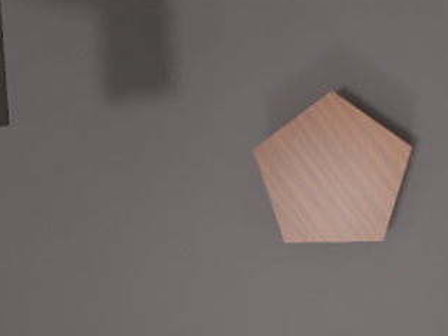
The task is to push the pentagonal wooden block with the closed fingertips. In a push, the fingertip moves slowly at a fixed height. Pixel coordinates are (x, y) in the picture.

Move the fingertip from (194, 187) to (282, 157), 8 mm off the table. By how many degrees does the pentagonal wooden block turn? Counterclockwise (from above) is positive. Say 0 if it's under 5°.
-15

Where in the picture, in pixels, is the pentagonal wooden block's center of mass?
(336, 172)

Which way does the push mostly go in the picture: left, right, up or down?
right
